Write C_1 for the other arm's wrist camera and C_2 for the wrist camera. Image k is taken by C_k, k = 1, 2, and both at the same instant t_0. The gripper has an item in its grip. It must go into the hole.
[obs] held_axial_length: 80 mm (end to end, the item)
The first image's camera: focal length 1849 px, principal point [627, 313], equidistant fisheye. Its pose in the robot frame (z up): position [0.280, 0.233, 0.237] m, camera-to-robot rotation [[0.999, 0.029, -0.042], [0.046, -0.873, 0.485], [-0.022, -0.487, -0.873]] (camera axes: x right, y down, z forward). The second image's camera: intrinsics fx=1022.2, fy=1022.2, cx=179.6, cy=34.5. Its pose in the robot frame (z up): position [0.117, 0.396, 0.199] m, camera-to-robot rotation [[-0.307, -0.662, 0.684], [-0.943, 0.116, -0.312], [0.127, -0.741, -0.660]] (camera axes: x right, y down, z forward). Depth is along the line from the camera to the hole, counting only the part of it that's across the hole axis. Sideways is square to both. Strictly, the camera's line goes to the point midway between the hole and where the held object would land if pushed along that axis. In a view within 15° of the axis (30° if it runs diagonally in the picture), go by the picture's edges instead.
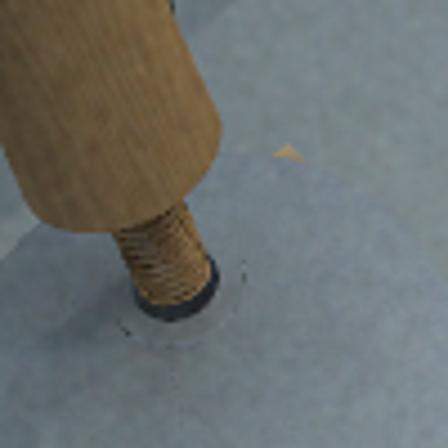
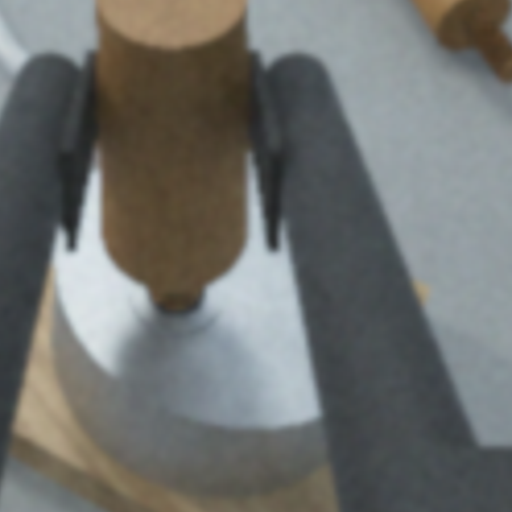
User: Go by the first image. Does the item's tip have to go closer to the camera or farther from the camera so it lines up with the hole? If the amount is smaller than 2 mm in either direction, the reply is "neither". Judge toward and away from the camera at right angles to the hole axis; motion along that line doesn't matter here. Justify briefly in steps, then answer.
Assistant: The first image: leading end at [175, 277], hole at [175, 282]
The second image: leading end at [175, 286], hole at [175, 289]
Let g be the gap along the axis, d the offset away from the first image's camera, and s the offset to the right in the first image
s ≈ 0.2 mm
In the first image it looks 0.6 mm out along the axis: 0.55 g + 0.83 d = 0.6
In the second image it looks 0.6 mm out along the axis: 0.57 g - 0.7 d + 0.42 s = 0.6
Solving: g = 1.0 mm, d = 0.1 mm
Final answer: neither

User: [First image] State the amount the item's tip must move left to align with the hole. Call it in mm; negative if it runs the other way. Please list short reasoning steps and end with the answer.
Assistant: Leading end at [175, 277], hole at [175, 282]
Gap along the axis ≈ 1.0 mm
Pushed straight in, it lands at [176, 281]
Its miss has a component of 1.5 px right
Scale that way ≈ 7.91 px/mm
Offset = 1.5 / 7.91 = 0.2 mm
Final answer: 0.2

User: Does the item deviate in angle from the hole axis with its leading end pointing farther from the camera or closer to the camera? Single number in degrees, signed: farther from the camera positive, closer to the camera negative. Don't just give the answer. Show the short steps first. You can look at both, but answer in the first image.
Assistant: If it were straight, the item would be seen about 34° from end-on
It's seen about 45° from end-on
Its upper end leans 45 - 34 = 11° farther from the camera, so its leading end points closer to the camera
Final answer: -11
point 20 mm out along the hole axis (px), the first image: [136, 196]
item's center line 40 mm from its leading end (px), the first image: [72, 45]
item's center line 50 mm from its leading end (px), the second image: [173, 128]
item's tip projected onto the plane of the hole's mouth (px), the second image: [174, 289]
